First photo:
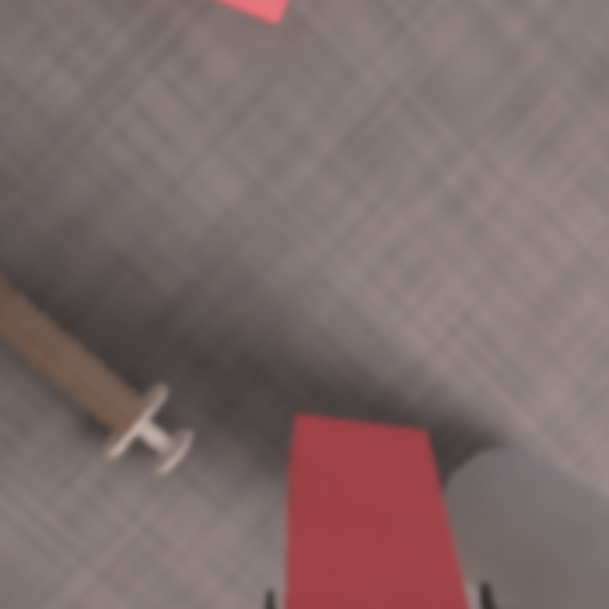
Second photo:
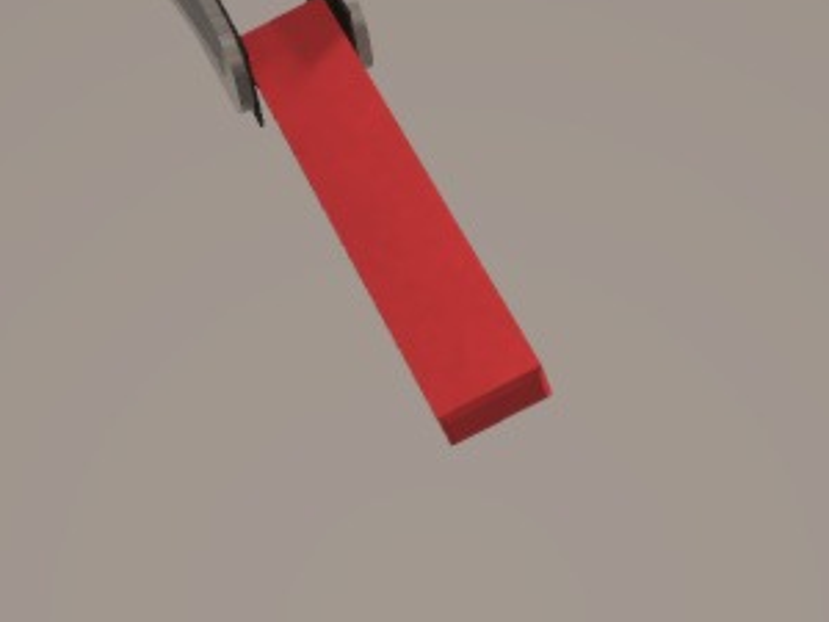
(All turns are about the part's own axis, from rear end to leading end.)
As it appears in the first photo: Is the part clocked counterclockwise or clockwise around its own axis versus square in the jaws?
Clockwise
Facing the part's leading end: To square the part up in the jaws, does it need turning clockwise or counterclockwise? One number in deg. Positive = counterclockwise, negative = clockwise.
-10
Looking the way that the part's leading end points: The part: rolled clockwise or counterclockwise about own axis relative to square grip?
Clockwise
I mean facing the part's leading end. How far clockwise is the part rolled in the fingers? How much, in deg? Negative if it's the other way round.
-10
